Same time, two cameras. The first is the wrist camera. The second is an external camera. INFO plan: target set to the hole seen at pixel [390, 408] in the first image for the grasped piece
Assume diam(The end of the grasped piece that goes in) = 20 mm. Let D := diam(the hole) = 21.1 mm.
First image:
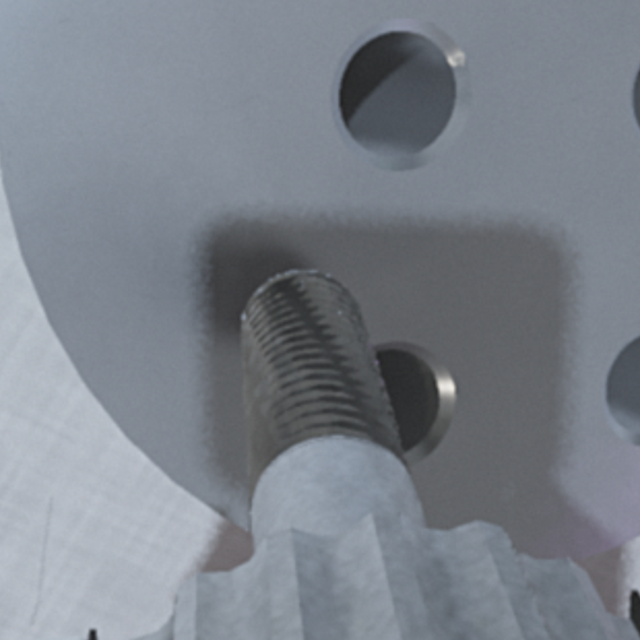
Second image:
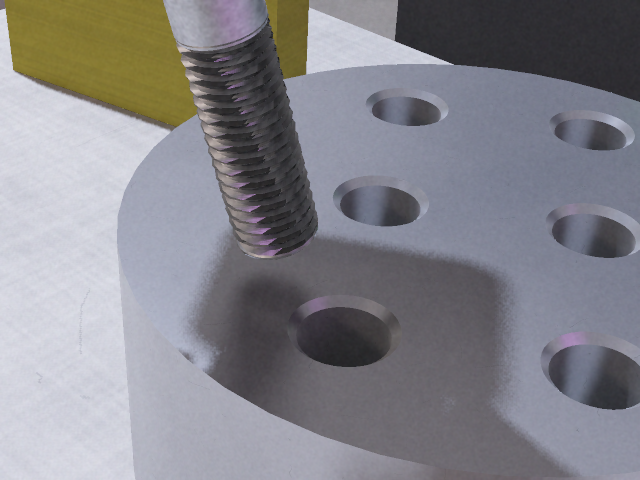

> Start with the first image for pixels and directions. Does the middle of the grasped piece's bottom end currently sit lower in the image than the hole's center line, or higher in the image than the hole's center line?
Higher
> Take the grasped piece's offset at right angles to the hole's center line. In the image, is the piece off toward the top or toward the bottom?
Top
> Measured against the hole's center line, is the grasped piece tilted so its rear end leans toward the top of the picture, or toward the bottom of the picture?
Down
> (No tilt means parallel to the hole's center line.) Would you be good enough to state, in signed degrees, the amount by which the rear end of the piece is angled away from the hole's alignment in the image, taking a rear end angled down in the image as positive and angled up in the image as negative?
+7°
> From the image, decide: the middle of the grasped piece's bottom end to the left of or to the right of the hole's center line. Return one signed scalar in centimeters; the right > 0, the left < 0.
-1.93
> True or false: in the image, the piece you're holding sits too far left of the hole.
True
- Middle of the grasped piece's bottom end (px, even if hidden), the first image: (301, 324)
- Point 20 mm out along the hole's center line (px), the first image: (433, 451)
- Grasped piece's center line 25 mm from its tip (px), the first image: (313, 394)
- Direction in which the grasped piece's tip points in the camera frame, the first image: [-0.05, -0.37, 0.93]
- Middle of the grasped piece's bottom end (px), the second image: (278, 234)
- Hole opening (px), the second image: (344, 329)
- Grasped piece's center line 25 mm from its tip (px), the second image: (253, 145)
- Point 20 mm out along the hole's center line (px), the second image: (349, 254)
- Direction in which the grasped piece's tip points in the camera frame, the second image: [0.19, 0.77, 0.62]
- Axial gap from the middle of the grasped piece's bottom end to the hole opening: 0.91 cm
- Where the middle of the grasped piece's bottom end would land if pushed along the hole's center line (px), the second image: (277, 266)
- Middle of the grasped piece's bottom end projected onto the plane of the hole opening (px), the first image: (286, 310)
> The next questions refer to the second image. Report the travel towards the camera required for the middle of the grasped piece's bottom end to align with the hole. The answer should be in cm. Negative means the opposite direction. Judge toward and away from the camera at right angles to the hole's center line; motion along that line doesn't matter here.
2.25
